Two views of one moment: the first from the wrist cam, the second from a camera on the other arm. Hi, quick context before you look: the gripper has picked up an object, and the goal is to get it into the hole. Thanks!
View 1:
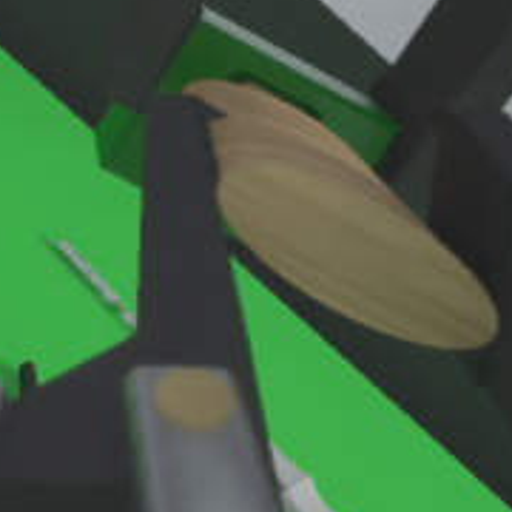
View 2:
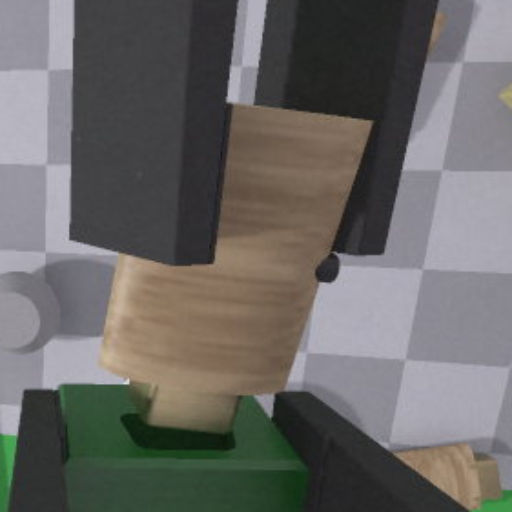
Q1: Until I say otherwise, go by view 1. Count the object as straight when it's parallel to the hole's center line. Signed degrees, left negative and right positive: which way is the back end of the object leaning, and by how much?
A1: -4°
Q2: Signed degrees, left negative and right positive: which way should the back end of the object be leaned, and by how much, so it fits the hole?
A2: +4°
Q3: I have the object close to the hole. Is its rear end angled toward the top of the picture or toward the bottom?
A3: Top
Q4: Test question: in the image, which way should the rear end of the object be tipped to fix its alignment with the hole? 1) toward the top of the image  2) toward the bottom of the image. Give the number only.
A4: 2
